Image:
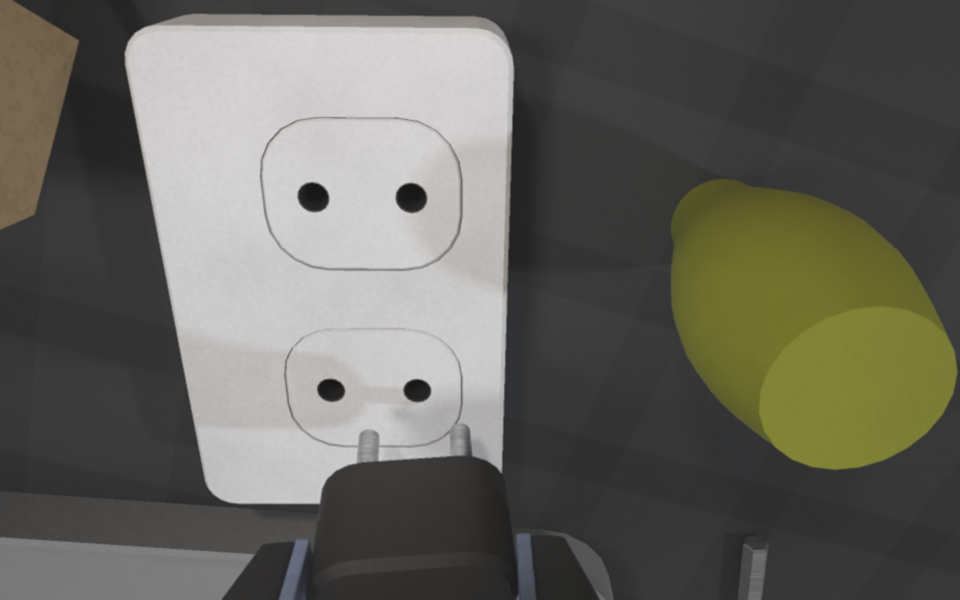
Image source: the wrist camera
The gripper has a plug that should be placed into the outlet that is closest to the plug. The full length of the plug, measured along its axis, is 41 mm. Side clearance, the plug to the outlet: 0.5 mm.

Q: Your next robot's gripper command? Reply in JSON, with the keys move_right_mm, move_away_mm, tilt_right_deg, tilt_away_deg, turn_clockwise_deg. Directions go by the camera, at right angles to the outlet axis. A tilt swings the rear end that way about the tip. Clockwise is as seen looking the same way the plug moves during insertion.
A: {"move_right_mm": -10.0, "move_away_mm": -2.0, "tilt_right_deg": -5, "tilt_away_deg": -4, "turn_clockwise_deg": 2}
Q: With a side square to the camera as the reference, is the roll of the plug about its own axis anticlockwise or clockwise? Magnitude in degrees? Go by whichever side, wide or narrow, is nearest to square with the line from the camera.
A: anticlockwise, 4 degrees
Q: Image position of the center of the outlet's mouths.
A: (374, 390)
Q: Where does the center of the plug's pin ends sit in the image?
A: (414, 432)
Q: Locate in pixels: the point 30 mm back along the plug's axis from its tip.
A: (414, 547)
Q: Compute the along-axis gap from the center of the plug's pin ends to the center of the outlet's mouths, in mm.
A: 10.2 mm
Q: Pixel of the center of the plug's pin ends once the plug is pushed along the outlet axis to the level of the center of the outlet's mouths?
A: (417, 404)
